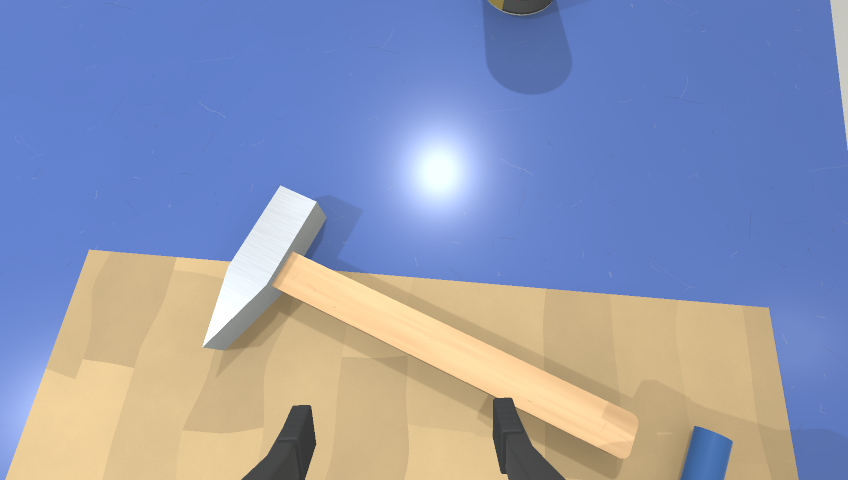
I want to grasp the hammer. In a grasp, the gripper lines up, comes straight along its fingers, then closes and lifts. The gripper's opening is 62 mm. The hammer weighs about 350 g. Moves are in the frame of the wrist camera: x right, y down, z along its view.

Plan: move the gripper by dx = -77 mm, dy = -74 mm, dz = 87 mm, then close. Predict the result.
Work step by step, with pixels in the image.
Open fingertips: (218, 221) and (329, 217)
Their height above the table: 18 mm
Way in: clear.
The fingers overlap it by 12 mm from their tips.
Width at the pads: 32 mm
Once gripped, the pads press on it head-on.
Weight: about 350 g
Center of mass: (290, 267)
The pads can hold that.
Answer: It's held firmly, and lifts cleanly.

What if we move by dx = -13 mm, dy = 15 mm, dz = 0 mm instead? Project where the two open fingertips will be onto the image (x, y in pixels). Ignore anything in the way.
(276, 466) and (454, 460)

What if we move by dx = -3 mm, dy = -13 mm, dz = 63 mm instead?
(342, 342) and (466, 338)

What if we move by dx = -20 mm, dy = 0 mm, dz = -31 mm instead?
(210, 474) and (437, 466)

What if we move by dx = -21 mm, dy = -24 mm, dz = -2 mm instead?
(251, 357) and (432, 350)
